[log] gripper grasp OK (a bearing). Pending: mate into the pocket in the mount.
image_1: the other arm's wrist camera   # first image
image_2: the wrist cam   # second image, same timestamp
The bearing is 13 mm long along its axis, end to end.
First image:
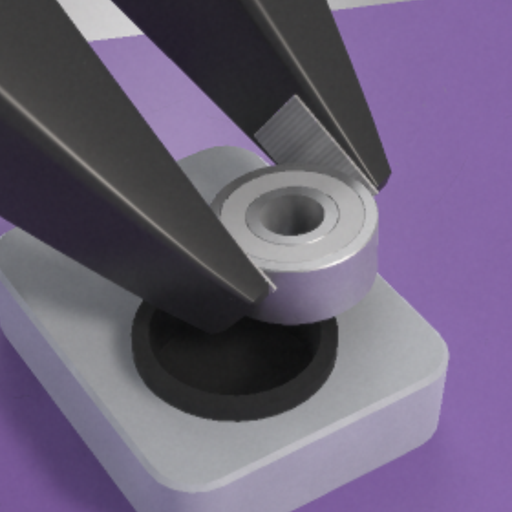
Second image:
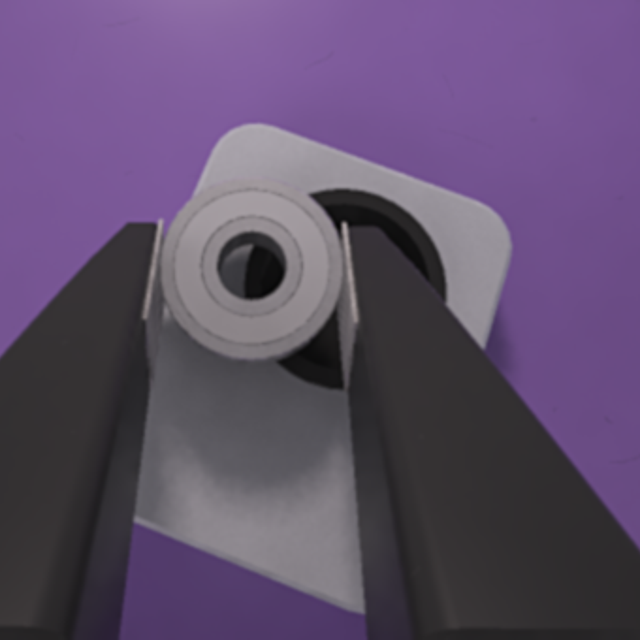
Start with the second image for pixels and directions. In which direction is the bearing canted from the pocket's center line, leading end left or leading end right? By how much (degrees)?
0°
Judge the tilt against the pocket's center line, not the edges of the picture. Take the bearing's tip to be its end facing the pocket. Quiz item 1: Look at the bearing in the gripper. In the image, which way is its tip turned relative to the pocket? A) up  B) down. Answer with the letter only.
A
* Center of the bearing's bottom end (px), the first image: (293, 267)
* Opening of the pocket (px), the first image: (234, 331)
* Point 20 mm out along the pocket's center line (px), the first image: (234, 254)
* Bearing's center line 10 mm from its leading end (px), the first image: (292, 227)
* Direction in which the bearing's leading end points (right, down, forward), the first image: [0.08, 0.66, 0.75]
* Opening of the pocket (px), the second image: (346, 284)
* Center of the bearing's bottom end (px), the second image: (252, 276)
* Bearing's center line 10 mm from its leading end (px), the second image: (252, 268)
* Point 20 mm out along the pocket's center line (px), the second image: (358, 259)
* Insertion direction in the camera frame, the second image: [-0.04, 0.33, 0.94]
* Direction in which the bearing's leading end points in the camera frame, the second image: [-0.03, 0.26, 0.97]
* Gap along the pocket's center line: 0.31 cm
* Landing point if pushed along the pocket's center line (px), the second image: (252, 280)
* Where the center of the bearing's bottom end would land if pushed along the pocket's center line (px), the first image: (292, 279)
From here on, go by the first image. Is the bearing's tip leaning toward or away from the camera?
It's leaning toward the camera.
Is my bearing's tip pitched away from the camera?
No.
